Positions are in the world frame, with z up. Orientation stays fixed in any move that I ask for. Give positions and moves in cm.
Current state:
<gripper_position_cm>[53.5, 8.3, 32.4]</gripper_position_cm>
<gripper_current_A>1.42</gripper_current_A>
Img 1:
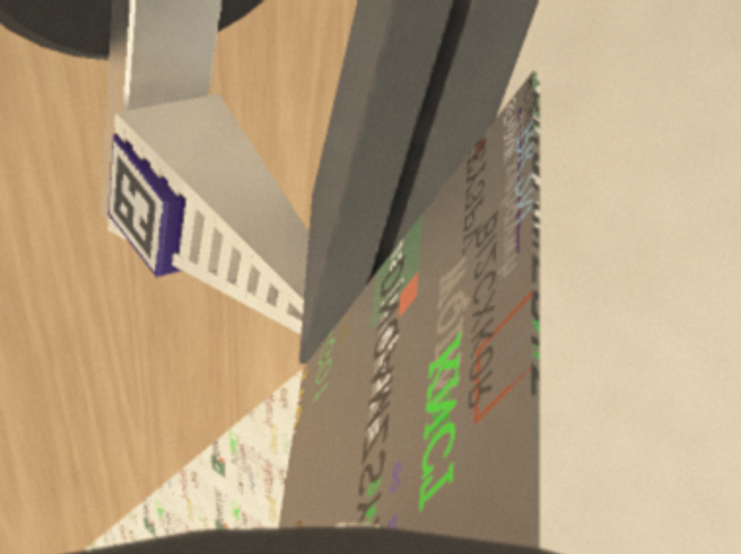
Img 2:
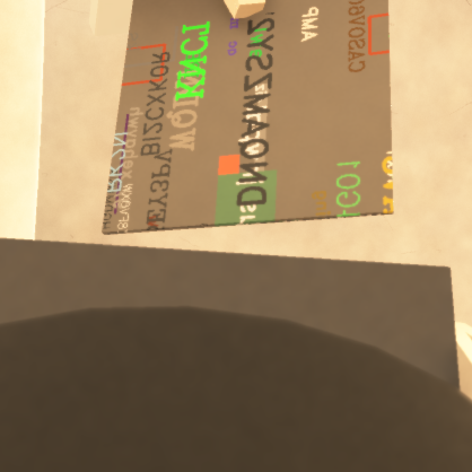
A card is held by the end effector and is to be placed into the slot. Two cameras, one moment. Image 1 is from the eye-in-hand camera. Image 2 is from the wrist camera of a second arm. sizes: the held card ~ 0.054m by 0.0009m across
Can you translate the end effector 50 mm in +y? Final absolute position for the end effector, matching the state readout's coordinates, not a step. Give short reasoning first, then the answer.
Now at [53.5, 8.3, 32.4]
Move by [0.0, 5.0, 0.0]
x: 53.5 + 0.0 = 53.5
y: 8.3 + 5.0 = 13.3
z: 32.4 + 0.0 = 32.4
Answer: [53.5, 13.3, 32.4]

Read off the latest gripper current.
1.42 A
